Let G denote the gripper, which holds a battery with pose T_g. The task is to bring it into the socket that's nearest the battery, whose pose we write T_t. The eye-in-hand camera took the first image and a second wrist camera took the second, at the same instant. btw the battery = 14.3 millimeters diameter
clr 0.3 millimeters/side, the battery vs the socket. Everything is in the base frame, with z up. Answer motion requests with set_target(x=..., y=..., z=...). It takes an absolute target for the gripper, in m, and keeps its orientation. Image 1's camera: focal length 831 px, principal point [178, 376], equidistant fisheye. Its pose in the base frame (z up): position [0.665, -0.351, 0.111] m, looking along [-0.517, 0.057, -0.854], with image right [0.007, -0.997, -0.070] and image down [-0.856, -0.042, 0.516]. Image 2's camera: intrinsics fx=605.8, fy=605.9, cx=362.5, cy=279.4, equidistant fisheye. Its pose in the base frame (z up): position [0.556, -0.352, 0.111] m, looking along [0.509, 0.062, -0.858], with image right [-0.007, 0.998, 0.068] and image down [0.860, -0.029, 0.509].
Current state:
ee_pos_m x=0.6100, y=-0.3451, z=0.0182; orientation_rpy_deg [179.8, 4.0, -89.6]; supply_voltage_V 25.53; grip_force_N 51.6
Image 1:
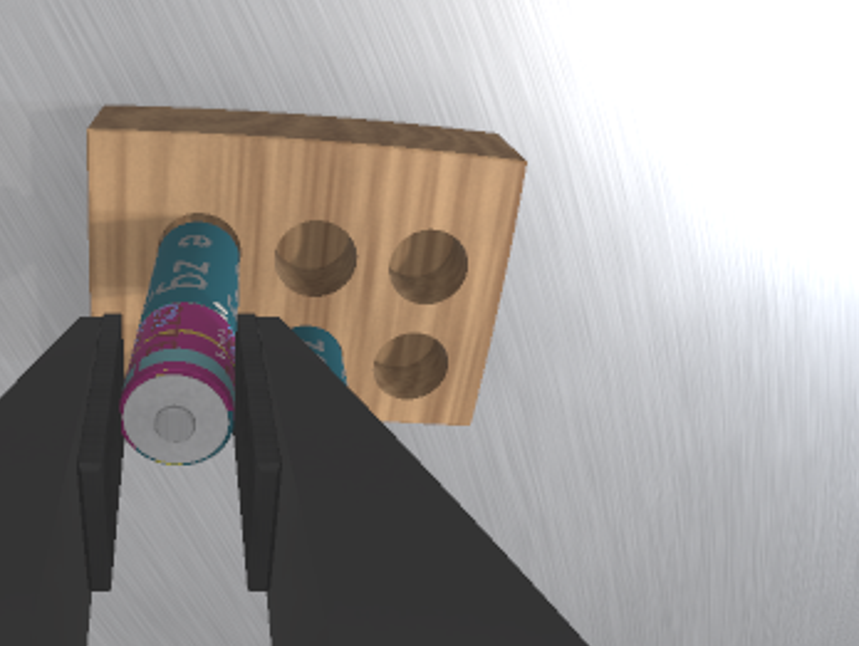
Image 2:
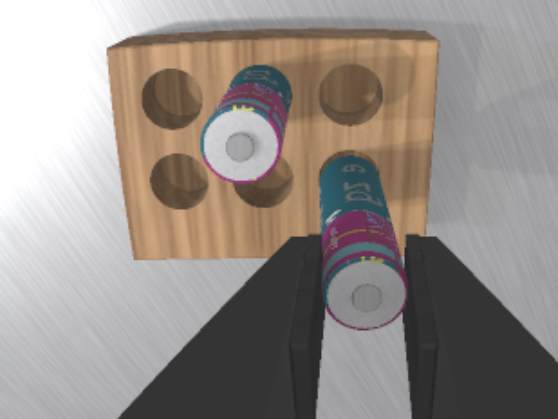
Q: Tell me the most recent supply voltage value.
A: 25.53 V
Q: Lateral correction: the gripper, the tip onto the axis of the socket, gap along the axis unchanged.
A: set_target(x=0.6101, y=-0.3451, z=0.0182)
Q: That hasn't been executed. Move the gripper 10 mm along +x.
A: set_target(x=0.6200, y=-0.3451, z=0.0182)
